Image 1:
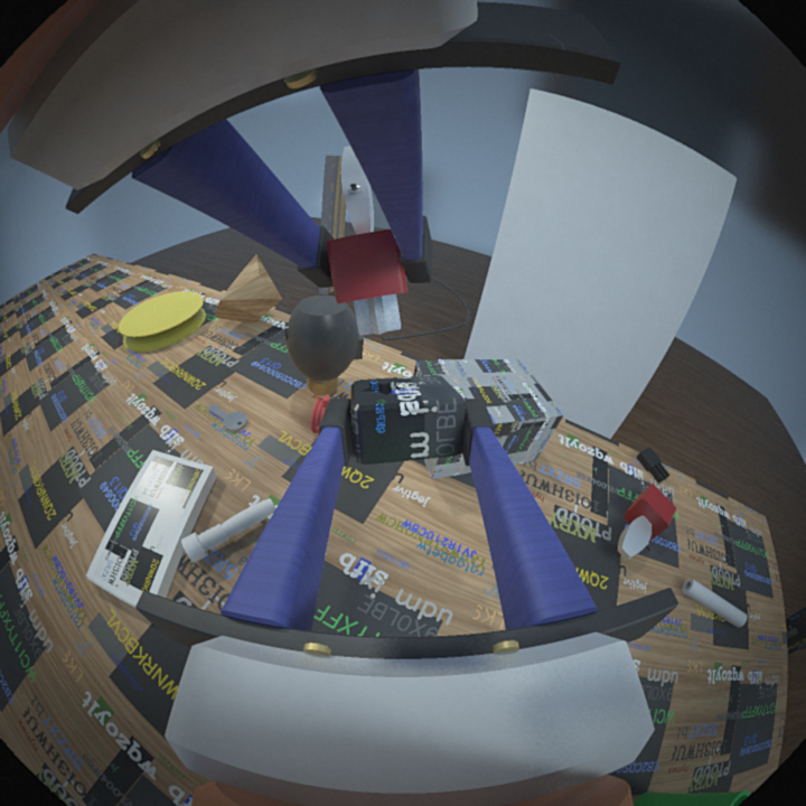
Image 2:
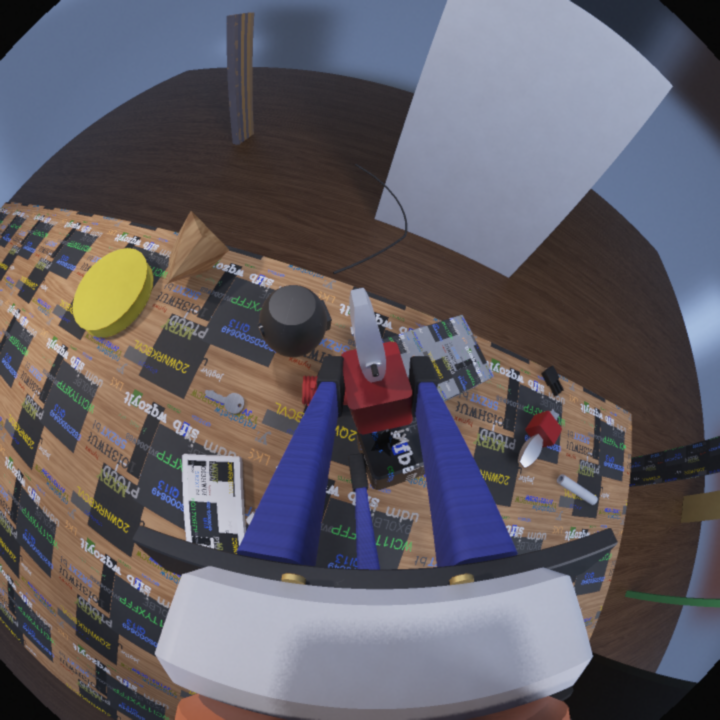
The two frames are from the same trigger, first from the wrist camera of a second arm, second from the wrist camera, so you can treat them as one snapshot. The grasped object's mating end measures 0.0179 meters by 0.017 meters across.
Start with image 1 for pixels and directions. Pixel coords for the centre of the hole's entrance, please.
(384, 387)
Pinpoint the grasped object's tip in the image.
(380, 331)
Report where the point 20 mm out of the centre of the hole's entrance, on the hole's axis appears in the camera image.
(382, 341)
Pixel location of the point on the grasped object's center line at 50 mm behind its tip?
(362, 217)
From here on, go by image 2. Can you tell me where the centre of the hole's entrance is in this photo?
(384, 441)
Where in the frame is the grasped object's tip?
(382, 415)
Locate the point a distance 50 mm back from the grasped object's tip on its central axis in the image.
(371, 358)
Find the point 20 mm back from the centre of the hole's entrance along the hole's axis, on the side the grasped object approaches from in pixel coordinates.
(385, 426)
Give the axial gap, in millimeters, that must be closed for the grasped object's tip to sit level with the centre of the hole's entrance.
24 mm
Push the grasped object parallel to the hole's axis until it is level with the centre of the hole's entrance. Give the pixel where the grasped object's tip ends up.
(381, 434)
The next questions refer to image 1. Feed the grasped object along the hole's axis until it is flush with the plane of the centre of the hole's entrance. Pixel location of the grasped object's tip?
(382, 383)
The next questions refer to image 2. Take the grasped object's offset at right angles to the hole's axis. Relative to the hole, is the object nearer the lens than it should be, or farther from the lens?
Farther
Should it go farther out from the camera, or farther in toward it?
Farther in toward the camera, 5 mm.
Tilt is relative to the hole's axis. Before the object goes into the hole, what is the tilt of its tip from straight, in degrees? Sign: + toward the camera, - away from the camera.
-2.5°
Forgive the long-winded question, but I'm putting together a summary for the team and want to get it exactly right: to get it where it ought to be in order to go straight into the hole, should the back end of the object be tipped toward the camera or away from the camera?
Away
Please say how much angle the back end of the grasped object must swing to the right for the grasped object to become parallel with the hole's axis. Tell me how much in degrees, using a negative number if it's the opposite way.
6.8
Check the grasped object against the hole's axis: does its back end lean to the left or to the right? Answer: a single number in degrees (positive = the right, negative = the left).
-6.8
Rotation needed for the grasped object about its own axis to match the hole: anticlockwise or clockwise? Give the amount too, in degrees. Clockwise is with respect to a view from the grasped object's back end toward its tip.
Anticlockwise, 8.7°
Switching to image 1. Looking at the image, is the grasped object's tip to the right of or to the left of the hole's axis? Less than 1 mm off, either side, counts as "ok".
ok
